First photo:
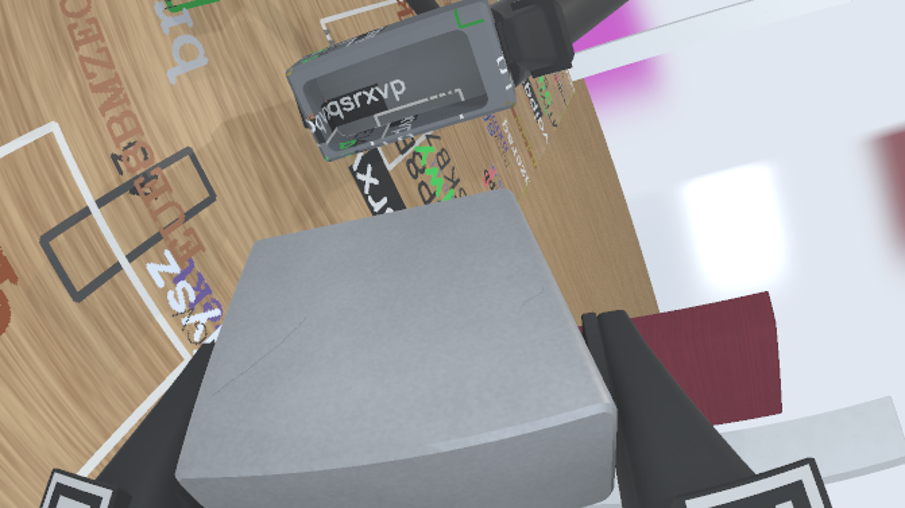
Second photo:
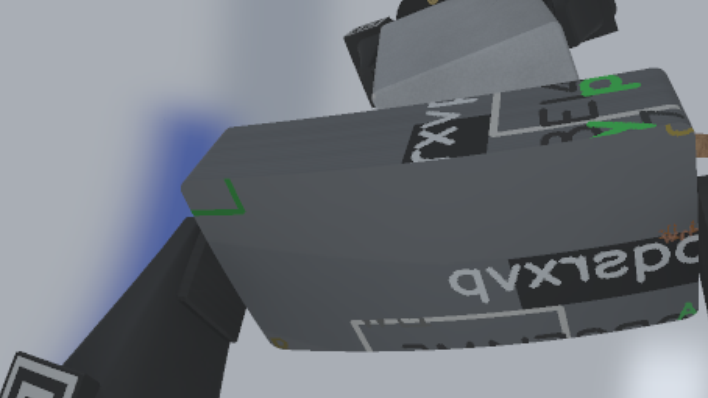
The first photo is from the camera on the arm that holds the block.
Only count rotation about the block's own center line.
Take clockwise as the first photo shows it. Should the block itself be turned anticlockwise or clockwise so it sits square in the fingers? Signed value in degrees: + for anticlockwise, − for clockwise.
0
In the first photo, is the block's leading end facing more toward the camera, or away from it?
away
